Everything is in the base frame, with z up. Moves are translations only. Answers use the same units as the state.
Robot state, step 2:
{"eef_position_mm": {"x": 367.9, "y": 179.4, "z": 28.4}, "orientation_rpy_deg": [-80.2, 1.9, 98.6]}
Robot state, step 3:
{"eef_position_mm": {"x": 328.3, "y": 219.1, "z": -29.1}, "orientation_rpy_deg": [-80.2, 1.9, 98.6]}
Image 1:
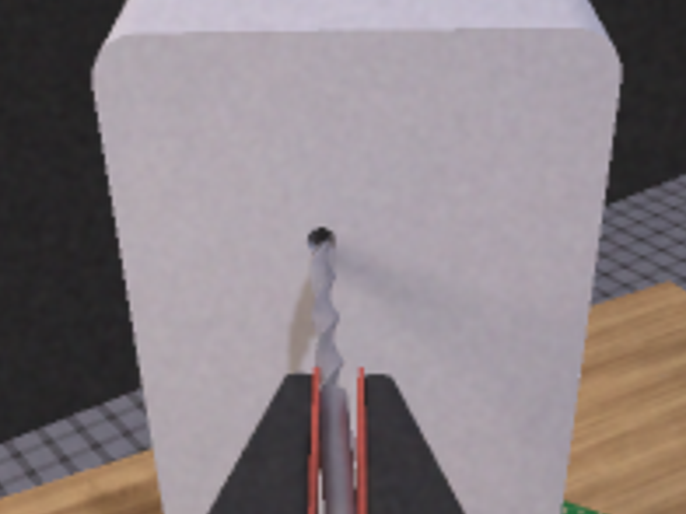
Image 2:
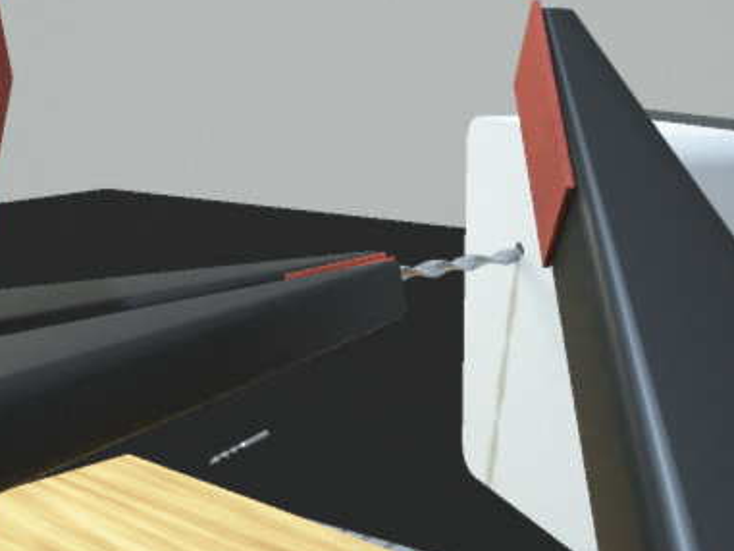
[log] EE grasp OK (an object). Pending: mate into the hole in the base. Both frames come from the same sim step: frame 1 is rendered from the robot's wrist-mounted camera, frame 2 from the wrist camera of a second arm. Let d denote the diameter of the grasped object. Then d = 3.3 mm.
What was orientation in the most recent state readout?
[-80.2, 1.9, 98.6]
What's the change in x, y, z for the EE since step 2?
{"x": -39.6, "y": 39.7, "z": -57.5}
